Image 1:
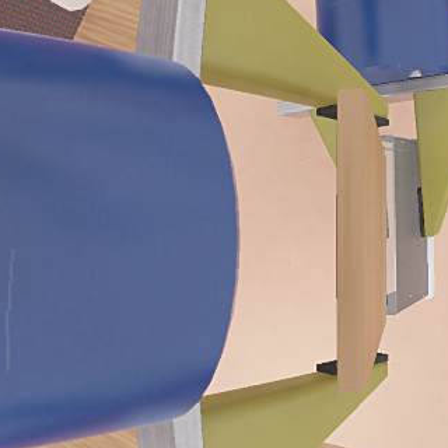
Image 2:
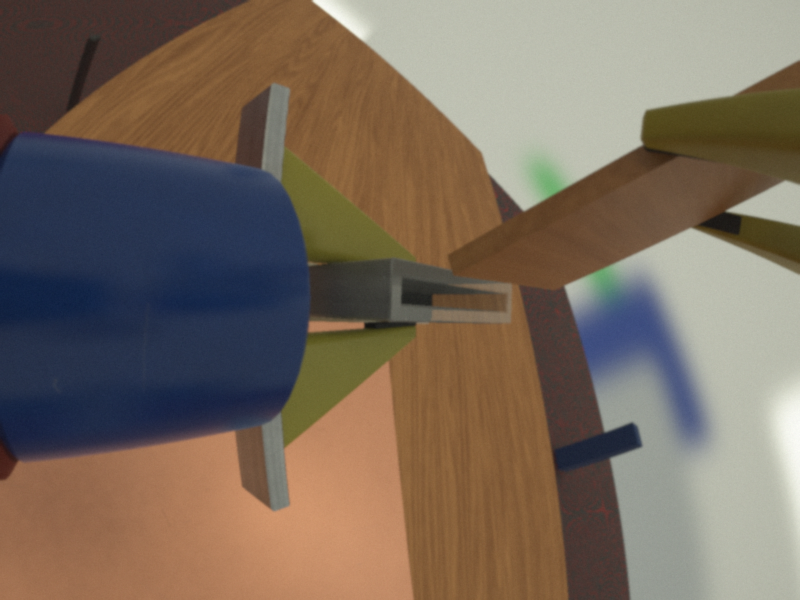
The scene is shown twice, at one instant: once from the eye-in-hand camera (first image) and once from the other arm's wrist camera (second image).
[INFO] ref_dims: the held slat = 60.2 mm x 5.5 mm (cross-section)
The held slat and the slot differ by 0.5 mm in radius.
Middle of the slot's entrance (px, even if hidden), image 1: (376,226)
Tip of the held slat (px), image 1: (378,239)
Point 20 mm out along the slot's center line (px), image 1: (353,230)
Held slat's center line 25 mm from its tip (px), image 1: (374,239)
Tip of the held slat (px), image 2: (511,276)
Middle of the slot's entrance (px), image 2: (466,298)
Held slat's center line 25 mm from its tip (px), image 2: (583,241)
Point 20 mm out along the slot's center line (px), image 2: (525,298)
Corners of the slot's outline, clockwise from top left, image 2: (403,277), (507,294), (506,311), (402,303)
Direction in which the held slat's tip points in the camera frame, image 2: [-0.67, 0.36, 0.65]
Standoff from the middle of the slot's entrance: 14 mm
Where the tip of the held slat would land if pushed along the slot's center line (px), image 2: (472,277)
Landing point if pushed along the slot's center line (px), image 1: (393,236)
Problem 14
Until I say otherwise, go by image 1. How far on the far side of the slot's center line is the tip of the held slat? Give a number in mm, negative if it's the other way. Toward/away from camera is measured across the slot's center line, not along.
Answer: -6
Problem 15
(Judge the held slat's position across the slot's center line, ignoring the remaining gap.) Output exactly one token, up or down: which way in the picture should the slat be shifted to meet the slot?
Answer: up
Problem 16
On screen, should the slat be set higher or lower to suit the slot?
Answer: higher
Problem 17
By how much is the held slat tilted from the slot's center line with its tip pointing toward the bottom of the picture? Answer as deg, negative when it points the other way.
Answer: 1
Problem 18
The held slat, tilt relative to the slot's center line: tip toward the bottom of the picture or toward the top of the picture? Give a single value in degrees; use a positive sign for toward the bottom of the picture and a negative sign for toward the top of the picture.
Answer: 1
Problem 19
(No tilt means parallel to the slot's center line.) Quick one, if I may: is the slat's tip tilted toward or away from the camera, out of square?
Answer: Away
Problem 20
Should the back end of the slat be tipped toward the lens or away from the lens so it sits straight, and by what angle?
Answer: Away from the lens, 21°
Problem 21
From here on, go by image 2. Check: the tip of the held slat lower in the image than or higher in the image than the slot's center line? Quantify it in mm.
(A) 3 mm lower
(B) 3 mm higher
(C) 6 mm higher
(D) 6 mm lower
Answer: C
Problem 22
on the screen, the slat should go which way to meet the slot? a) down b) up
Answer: a
